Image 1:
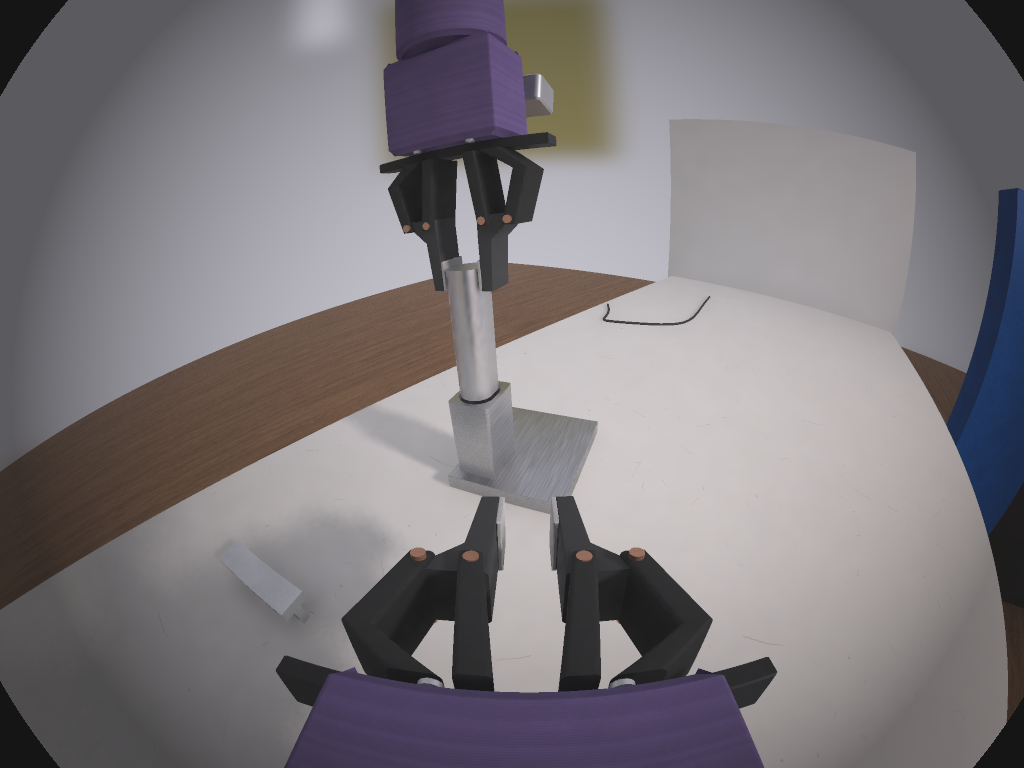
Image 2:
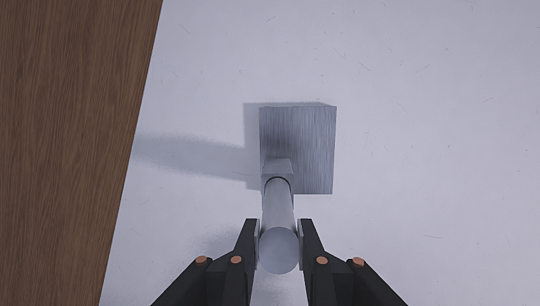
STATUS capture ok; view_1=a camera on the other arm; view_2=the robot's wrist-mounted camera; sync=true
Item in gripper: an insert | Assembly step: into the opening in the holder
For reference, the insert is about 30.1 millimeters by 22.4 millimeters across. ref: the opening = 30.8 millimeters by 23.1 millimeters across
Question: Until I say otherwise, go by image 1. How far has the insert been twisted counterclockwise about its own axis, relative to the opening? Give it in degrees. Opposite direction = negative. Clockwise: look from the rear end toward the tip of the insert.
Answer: 0
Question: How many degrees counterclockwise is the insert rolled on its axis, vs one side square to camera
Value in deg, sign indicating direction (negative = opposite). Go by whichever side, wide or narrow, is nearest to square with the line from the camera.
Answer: -31
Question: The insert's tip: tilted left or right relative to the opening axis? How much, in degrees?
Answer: 0°
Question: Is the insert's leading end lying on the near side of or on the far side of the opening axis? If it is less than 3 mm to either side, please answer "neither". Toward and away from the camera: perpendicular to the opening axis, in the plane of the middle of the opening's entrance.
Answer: neither
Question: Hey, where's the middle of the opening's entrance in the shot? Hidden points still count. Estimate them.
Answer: [480, 392]
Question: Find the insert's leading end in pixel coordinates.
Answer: [479, 390]
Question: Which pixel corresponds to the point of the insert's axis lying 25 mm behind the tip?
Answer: [476, 356]
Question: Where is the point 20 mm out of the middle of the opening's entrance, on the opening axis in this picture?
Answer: [477, 365]
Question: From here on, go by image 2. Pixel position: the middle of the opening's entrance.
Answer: [277, 192]
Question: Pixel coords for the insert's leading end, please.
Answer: [277, 193]
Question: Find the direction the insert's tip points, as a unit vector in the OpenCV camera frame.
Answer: [0.01, -0.20, 0.98]
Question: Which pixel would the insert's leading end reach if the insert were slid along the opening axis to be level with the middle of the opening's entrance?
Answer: [277, 192]
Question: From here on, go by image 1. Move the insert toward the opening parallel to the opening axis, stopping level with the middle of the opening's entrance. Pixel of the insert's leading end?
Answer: [480, 392]
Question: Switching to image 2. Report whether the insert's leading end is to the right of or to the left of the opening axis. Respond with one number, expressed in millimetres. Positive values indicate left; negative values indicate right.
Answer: 0.2
